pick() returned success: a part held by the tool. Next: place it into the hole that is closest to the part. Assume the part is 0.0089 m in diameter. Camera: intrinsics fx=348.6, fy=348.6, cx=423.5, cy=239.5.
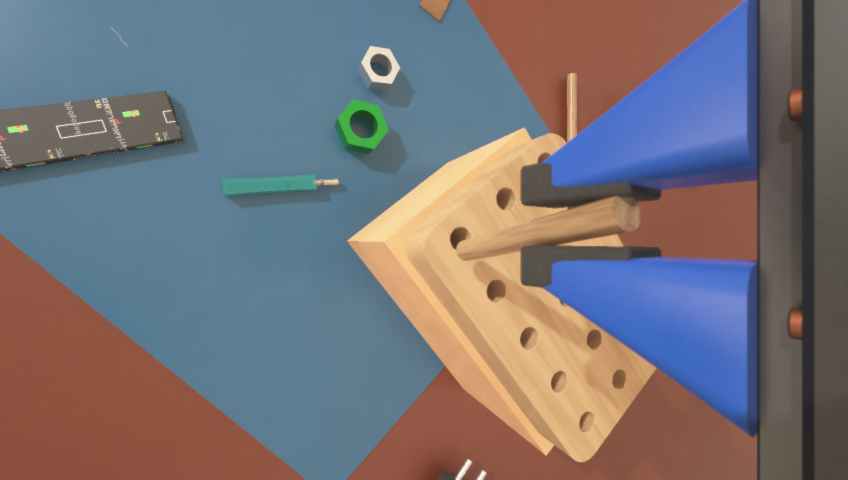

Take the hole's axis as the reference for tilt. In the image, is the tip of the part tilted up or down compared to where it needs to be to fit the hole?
down
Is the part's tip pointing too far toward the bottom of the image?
Yes
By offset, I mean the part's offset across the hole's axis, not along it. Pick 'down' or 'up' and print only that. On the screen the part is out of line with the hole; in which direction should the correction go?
up
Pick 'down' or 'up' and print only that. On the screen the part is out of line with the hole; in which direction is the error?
down
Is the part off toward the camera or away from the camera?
toward the camera
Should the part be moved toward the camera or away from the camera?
away from the camera
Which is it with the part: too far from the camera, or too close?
Too close to the camera, 3.0 mm.
